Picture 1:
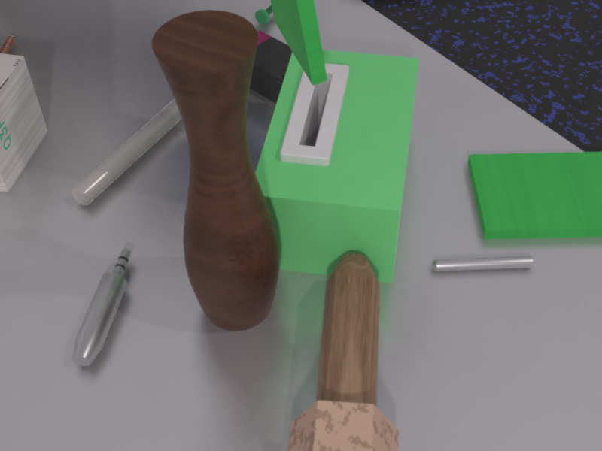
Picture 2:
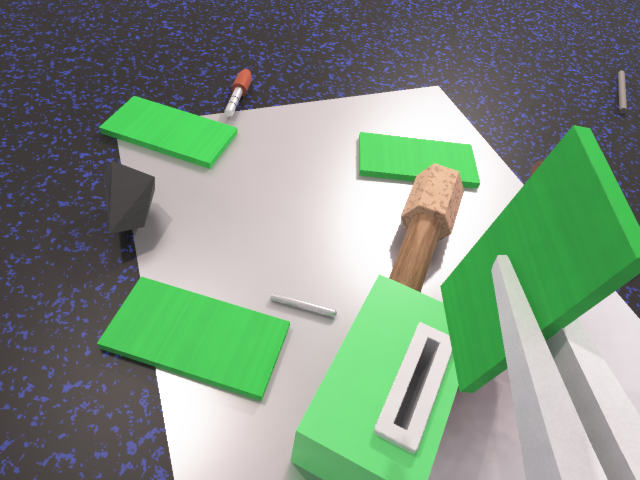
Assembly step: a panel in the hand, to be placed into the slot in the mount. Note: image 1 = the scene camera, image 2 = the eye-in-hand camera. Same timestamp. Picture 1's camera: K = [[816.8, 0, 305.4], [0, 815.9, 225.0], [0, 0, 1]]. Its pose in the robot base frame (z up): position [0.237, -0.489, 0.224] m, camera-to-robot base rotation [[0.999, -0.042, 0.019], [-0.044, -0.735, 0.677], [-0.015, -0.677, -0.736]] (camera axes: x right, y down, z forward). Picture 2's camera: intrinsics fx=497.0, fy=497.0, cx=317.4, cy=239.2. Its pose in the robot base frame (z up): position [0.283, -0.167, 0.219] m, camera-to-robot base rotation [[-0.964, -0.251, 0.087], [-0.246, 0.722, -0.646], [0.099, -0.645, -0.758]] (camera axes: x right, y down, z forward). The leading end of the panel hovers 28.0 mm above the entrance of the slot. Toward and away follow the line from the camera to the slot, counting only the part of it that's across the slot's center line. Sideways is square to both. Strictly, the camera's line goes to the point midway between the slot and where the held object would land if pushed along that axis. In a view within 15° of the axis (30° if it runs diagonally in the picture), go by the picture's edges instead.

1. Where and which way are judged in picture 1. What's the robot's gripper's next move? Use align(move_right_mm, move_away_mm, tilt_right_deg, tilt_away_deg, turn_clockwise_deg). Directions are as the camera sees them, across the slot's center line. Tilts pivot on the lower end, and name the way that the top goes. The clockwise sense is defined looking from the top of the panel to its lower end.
align(5.3, 5.9, 8, -2, 28)
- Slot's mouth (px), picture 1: [316, 106]
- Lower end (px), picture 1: [300, 50]
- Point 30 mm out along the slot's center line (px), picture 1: [316, 34]
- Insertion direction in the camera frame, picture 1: [0.01, 0.68, 0.74]
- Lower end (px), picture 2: [455, 336]
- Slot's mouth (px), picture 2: [418, 380]
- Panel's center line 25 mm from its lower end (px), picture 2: [490, 302]
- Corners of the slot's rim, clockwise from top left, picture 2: [428, 337], [440, 342], [407, 430], [393, 423]
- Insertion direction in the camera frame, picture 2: [-0.10, 0.64, 0.76]
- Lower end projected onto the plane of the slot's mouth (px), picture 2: [433, 371]
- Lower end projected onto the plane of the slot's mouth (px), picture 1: [301, 117]
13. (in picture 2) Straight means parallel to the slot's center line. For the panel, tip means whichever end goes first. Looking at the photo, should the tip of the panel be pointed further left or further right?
It should be pointed further right.
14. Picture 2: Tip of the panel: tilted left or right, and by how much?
Left by 8°
